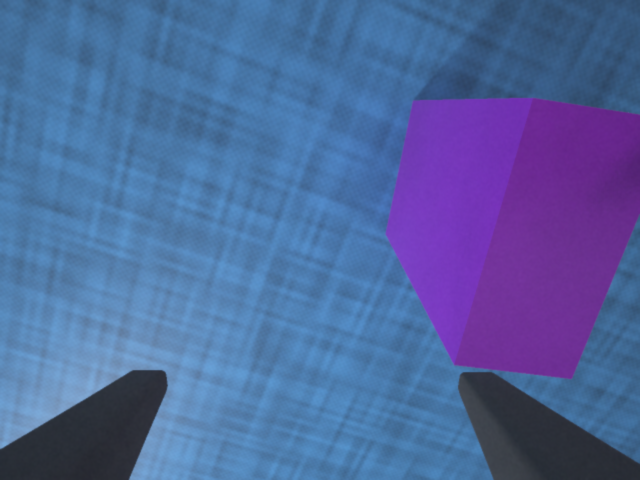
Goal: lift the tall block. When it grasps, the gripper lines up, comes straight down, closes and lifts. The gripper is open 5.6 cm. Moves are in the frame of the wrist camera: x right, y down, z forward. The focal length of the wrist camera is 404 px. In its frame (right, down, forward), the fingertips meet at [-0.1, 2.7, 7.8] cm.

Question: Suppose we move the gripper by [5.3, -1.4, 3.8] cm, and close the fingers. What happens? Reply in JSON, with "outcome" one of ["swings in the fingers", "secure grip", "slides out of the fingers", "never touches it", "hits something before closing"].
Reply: {"outcome": "secure grip"}

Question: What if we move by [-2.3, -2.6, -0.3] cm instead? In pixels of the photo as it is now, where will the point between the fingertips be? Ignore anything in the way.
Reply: [188, 246]

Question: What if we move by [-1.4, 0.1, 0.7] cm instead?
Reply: [249, 371]

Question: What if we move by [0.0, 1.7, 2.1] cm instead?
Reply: [314, 421]

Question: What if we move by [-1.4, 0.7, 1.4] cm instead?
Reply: [253, 389]

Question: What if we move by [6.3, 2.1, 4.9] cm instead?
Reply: [515, 394]
